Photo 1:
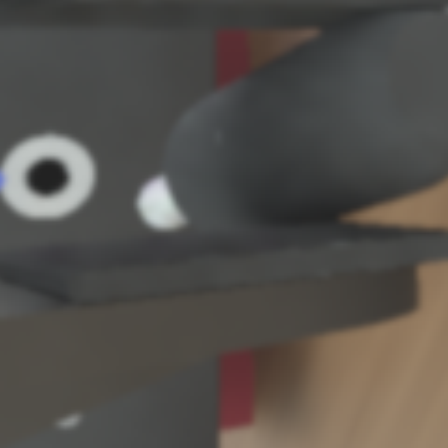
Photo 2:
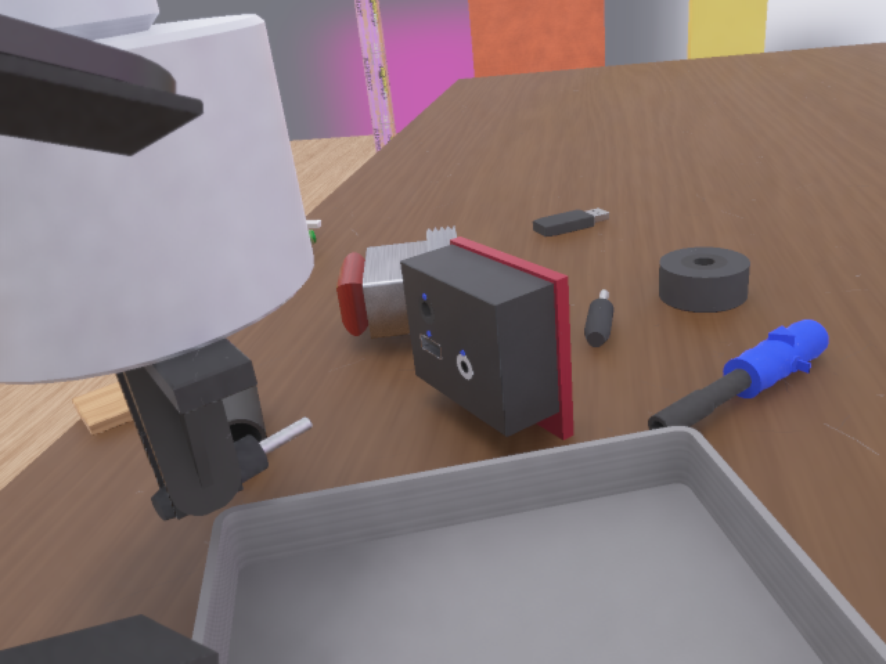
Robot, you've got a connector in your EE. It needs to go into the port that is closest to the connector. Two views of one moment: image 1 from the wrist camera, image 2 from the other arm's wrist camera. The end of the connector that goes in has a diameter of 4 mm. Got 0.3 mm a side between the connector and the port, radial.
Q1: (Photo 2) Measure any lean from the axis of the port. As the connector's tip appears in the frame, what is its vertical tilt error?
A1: Tip tilted up

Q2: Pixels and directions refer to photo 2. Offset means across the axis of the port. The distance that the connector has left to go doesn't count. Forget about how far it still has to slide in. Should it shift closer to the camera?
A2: No

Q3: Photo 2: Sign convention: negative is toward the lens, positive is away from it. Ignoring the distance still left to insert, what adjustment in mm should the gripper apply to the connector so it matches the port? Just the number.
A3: 1.5

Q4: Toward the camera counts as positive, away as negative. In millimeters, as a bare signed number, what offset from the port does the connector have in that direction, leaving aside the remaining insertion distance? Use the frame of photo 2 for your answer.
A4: 1.5

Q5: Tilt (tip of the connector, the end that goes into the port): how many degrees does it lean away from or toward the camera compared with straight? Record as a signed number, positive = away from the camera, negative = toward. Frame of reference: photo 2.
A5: 8°

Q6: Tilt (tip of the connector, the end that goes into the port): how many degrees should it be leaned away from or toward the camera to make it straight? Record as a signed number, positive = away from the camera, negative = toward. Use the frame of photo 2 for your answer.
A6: -8°

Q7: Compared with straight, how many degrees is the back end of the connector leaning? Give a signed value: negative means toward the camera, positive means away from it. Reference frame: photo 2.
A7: -8°

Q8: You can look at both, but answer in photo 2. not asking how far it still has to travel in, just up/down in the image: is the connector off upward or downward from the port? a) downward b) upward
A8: b
